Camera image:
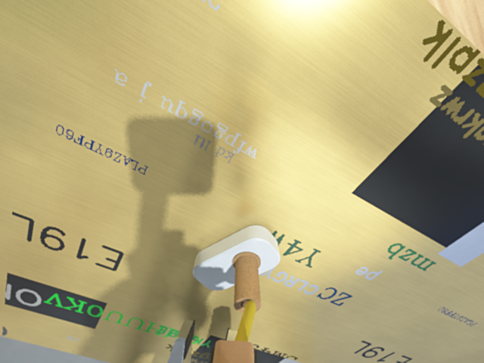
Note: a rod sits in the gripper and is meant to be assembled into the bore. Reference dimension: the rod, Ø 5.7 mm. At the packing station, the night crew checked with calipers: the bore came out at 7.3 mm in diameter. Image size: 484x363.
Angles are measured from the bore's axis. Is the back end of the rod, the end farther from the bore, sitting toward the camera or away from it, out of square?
Toward the camera
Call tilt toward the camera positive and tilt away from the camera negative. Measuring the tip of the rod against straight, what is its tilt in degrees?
-13°
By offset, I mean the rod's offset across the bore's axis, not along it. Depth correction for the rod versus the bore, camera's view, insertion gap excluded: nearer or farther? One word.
farther
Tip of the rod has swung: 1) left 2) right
2
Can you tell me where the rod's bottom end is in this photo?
(252, 302)
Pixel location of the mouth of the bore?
(247, 305)
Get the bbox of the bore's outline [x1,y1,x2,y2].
[240, 301, 254, 309]
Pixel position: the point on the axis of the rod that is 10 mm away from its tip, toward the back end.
(247, 318)
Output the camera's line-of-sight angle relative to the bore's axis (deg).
59 degrees
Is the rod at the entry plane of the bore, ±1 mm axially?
Yes
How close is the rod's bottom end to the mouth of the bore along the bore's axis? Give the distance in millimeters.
1 mm
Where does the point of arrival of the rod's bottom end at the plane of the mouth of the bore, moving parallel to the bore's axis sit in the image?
(252, 301)
